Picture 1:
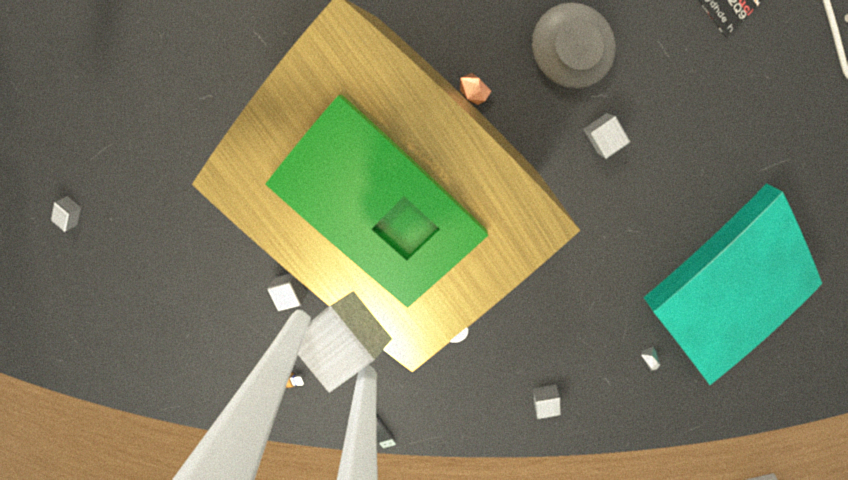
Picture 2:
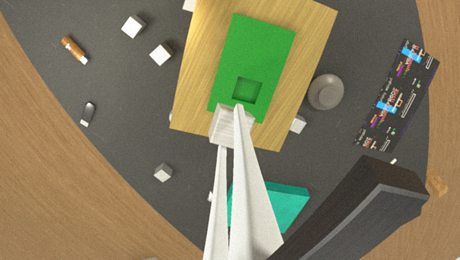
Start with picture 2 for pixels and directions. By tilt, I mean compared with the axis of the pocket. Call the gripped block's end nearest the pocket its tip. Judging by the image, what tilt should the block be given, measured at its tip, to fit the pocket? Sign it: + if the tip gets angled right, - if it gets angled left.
9°
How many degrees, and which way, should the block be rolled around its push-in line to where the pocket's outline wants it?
4° counterclockwise.
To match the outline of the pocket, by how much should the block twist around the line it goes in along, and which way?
Anticlockwise, 4°.
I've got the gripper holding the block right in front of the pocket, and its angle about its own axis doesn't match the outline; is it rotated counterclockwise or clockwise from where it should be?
It's rotated 4° clockwise from where it should be.
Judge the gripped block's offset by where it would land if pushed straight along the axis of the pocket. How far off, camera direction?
6.8 mm too close to the camera.
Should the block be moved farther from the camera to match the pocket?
Yes
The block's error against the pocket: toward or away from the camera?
Toward
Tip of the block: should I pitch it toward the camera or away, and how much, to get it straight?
Toward, 15°
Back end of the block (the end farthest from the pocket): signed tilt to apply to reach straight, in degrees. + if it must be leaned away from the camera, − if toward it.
15°
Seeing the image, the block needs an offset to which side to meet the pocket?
The right
